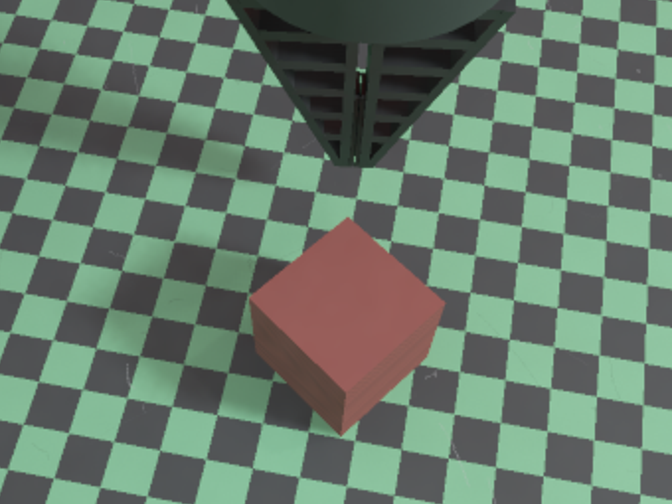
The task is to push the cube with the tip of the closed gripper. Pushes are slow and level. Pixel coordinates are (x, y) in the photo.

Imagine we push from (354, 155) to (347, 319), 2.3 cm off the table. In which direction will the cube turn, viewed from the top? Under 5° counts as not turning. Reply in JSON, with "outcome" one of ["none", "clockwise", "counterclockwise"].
{"outcome": "none"}

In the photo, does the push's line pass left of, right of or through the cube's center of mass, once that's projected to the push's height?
Through it

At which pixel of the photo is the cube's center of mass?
(344, 329)

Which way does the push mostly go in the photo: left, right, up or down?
down
